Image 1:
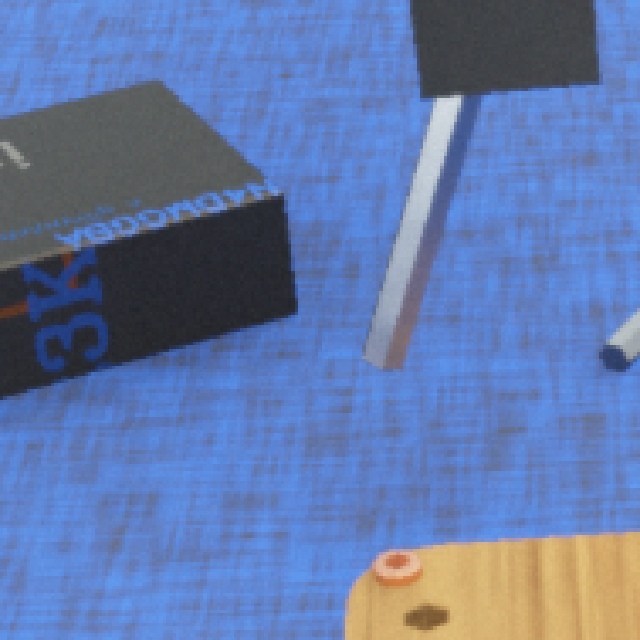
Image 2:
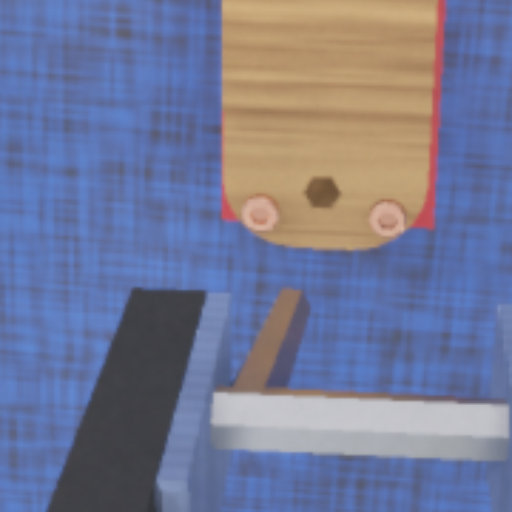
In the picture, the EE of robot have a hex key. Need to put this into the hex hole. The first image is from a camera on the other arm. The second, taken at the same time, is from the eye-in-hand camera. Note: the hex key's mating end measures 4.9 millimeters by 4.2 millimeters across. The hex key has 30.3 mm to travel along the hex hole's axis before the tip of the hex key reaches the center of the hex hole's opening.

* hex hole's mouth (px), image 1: (426, 616)
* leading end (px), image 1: (382, 360)
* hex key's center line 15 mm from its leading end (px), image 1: (419, 232)
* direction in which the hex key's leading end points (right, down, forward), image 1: [-0.28, 0.80, 0.52]
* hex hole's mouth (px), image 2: (322, 193)
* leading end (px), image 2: (291, 306)
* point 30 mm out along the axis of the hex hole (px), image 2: (308, 291)
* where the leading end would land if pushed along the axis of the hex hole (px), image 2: (308, 205)
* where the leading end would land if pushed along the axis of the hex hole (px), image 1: (407, 607)
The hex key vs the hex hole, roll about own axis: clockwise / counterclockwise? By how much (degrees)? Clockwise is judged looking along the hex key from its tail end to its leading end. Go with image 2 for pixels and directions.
0°
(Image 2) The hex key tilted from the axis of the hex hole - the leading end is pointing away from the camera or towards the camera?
away
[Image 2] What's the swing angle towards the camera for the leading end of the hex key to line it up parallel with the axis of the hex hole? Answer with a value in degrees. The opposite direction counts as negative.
19
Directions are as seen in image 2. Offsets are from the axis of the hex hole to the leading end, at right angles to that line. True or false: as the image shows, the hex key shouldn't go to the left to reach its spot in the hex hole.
True
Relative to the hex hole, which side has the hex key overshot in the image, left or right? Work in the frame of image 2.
Left
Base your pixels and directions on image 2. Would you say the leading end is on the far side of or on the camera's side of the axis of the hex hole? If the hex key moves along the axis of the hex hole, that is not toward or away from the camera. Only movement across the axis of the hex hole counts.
far side
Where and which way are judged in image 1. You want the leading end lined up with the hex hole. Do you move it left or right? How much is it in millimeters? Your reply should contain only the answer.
1.9 mm right
